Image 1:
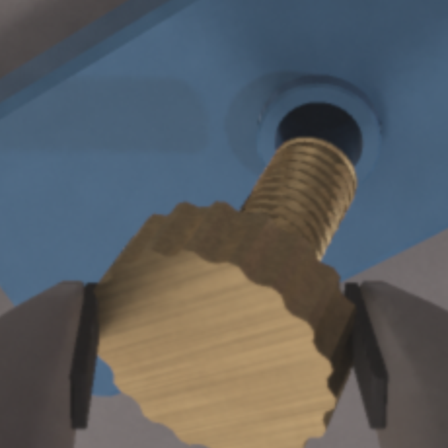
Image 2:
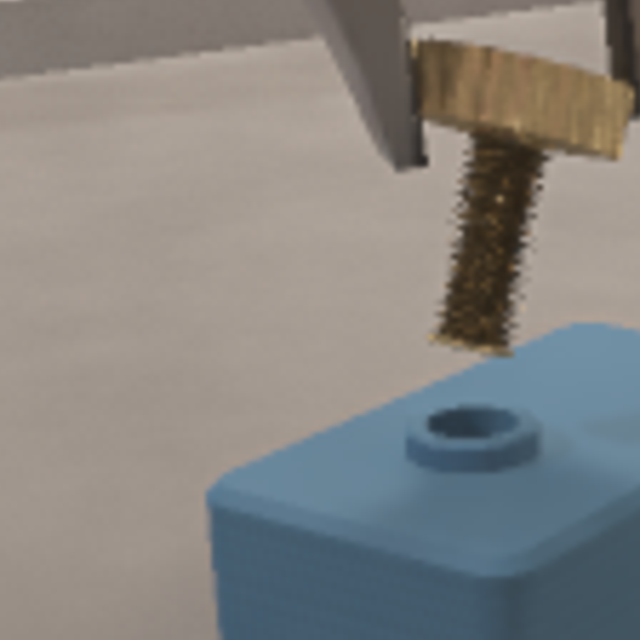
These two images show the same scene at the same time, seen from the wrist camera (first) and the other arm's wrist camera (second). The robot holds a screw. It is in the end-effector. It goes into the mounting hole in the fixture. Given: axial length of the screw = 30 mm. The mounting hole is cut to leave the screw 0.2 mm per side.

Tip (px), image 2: (470, 349)
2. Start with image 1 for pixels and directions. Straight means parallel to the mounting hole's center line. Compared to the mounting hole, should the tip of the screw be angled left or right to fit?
Left.
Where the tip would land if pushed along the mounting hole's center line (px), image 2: (473, 422)
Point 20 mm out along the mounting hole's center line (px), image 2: (464, 242)
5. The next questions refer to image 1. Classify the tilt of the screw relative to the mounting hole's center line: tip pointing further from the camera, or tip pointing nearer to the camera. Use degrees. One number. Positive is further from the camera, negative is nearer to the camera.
-10.9
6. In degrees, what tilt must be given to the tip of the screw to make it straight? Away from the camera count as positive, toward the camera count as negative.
+10.9°
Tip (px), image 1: (316, 172)
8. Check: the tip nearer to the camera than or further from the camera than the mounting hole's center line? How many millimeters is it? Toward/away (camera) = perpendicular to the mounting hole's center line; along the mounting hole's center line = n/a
0.0 mm
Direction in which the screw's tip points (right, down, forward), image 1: [0.41, -0.44, 0.80]
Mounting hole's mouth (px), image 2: (472, 422)
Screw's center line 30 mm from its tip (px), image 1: (209, 355)
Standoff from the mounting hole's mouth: 8.2 mm
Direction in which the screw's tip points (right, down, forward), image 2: [-0.20, 0.98, 0.10]
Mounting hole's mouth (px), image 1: (318, 143)
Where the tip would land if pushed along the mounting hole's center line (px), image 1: (317, 143)
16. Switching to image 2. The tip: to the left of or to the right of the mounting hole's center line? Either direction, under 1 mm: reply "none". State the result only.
none
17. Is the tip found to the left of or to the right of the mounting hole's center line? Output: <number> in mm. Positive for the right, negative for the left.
0.1
